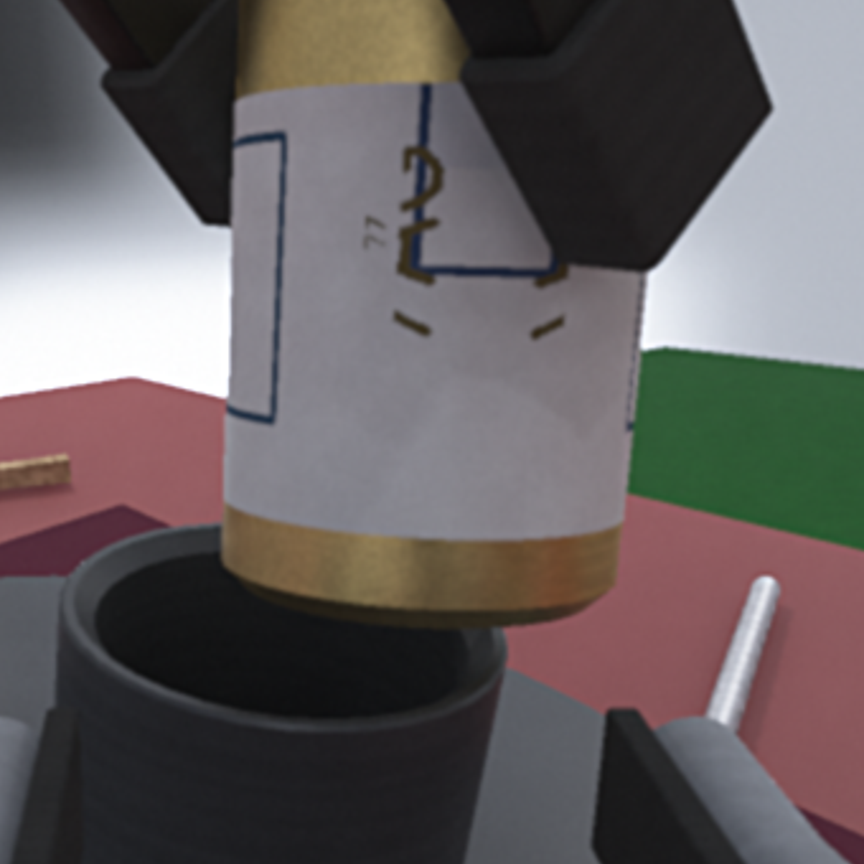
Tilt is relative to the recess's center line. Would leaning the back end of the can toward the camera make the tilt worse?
No
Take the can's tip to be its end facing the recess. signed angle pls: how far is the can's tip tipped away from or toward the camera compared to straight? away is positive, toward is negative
-12°
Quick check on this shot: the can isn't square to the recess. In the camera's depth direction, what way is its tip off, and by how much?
Toward the camera, 12°
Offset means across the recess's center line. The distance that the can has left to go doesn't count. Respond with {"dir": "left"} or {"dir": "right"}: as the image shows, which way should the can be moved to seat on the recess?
{"dir": "left"}
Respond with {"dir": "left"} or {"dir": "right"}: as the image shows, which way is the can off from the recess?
{"dir": "right"}
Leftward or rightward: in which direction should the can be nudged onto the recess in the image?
Leftward
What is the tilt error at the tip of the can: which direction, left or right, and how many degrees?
Right, 5°
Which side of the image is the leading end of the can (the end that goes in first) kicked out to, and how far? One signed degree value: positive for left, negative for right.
-5°
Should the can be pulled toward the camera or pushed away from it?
pushed
